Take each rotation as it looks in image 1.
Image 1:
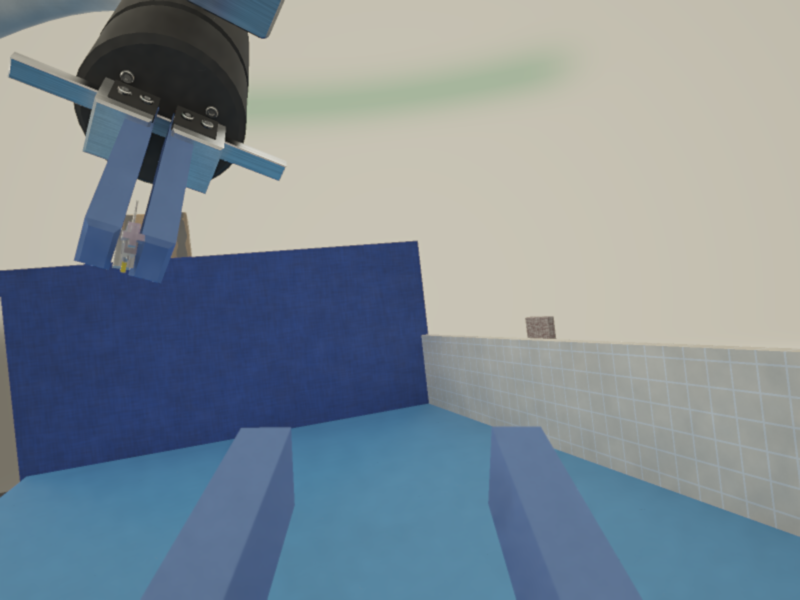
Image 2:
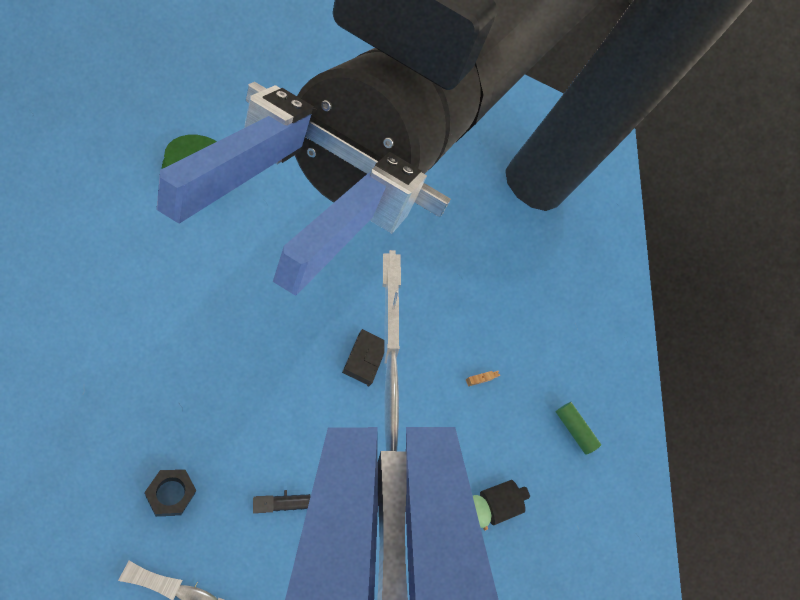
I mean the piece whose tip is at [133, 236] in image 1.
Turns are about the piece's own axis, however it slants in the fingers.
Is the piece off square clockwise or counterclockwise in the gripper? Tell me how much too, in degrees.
7 deg counterclockwise
